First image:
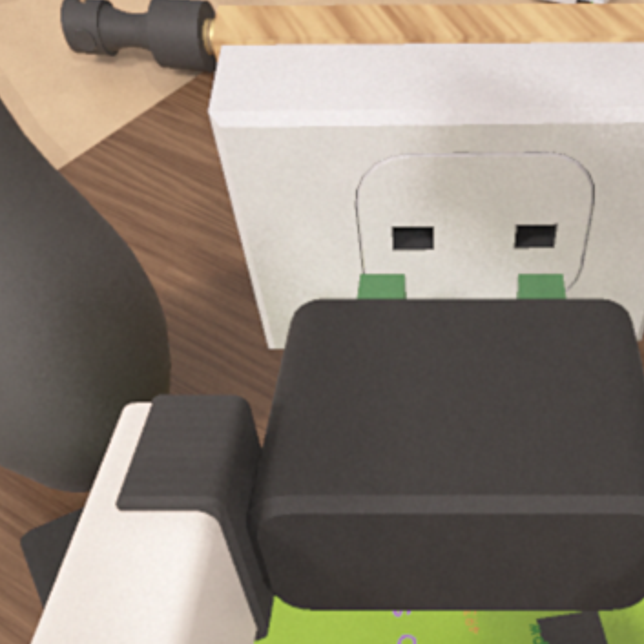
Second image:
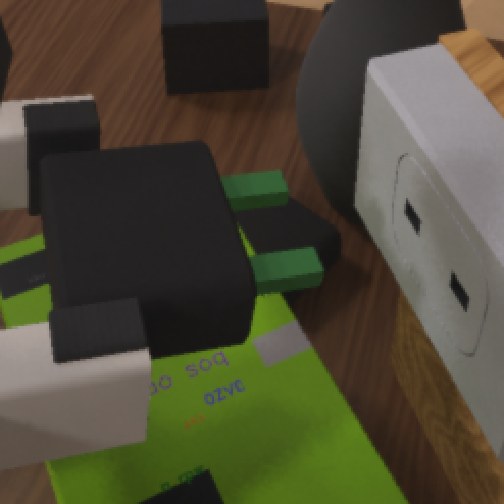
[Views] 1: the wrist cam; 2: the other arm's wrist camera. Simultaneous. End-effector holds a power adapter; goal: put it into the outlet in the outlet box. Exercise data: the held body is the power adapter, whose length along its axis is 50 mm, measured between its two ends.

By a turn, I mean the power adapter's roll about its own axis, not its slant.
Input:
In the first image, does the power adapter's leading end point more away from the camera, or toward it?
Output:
away

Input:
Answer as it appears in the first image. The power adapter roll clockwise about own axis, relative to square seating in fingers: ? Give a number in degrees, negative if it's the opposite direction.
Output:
0
